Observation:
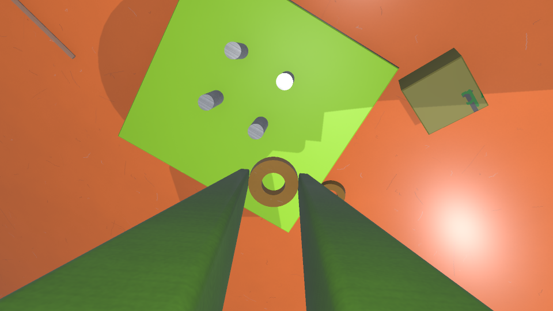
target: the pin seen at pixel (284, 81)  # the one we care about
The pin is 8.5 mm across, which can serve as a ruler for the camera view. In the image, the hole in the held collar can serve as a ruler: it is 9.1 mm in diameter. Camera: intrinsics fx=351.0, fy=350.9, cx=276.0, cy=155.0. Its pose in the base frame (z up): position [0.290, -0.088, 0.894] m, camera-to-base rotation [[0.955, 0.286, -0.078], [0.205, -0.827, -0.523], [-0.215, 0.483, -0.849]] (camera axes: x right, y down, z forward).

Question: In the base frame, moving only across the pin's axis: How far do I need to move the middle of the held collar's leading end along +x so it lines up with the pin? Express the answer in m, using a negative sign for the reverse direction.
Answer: -0.0077

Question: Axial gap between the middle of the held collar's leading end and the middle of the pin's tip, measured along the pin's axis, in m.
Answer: Unclear when looking along the axis: about 0.0450 to 0.0640 m. A look from the side would settle it.
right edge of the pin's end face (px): (292, 81)
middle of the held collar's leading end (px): (273, 179)
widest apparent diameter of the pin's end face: 17 px
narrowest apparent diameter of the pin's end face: 17 px
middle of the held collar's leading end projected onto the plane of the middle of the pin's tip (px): (282, 147)
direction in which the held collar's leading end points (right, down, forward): [0.01, -0.29, 0.96]

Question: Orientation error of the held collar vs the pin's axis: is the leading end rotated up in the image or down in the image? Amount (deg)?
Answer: up, 1°

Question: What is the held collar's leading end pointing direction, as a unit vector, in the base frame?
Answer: [-0.14, -0.26, -0.95]

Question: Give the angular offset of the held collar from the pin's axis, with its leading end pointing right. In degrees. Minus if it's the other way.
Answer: -4

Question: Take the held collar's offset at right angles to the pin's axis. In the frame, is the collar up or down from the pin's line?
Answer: It's down from the line in the frame.

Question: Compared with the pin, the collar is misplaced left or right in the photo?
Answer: Left

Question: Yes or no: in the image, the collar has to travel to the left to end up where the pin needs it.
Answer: No

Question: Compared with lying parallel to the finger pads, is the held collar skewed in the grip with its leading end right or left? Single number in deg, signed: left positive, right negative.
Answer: 0

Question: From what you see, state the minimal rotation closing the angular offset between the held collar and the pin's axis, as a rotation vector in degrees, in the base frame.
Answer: [0, -4, 1]

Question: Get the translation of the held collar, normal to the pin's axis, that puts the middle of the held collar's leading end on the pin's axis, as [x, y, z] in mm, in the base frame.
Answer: [-7.7, 32.2, -8.0]
